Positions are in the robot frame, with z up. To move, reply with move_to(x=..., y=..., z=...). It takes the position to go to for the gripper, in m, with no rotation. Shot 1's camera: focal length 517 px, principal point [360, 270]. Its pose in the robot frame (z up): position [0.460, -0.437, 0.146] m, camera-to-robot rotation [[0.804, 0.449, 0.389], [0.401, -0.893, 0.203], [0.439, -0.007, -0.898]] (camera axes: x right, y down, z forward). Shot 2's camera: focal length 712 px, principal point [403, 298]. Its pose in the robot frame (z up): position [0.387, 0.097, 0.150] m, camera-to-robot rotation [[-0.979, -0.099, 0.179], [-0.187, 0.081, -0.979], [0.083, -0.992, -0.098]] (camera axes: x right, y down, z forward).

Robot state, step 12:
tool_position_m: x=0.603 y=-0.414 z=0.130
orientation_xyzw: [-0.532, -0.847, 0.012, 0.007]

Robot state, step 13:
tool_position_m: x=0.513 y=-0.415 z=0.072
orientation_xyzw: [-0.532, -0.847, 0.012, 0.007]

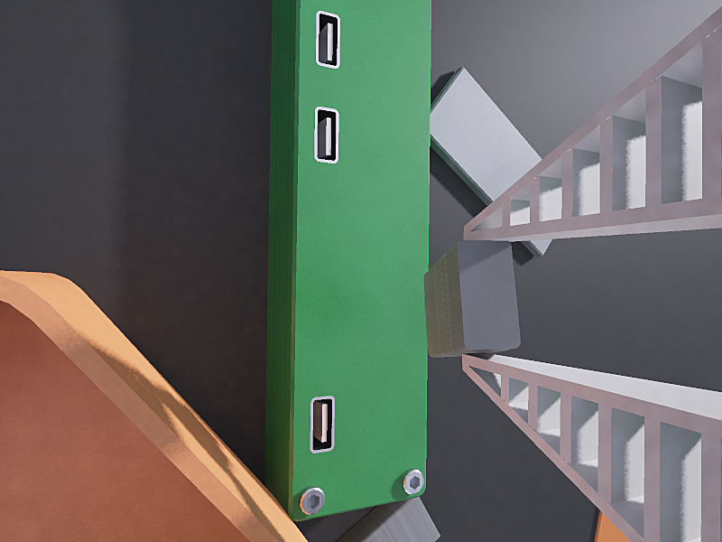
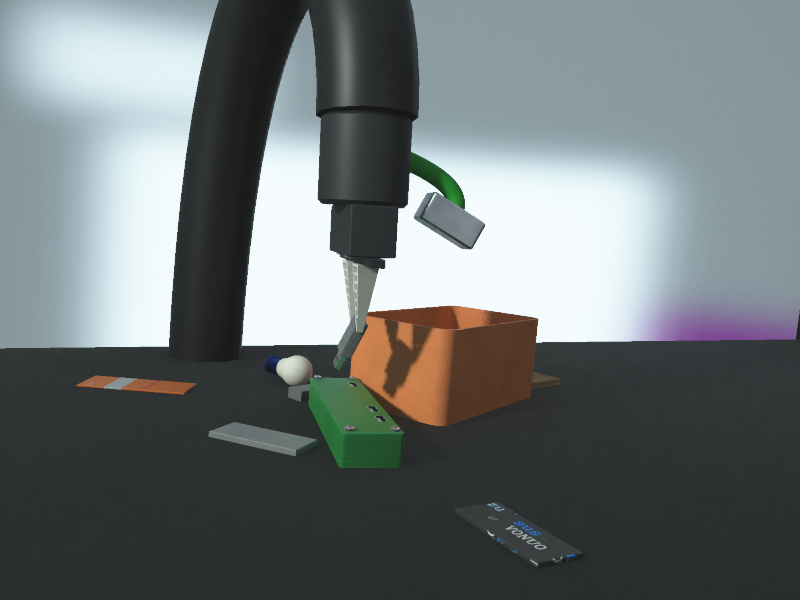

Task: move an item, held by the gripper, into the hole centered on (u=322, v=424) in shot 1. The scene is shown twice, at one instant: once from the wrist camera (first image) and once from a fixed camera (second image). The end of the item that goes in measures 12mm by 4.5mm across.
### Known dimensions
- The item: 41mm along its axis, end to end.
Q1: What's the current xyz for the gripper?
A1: x=0.513 y=-0.415 z=0.072

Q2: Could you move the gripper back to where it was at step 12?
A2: move_to(x=0.603, y=-0.414, z=0.130)

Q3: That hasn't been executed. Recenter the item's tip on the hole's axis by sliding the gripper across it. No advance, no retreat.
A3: move_to(x=0.507, y=-0.449, z=0.072)

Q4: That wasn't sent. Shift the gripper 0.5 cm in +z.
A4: move_to(x=0.513, y=-0.415, z=0.077)
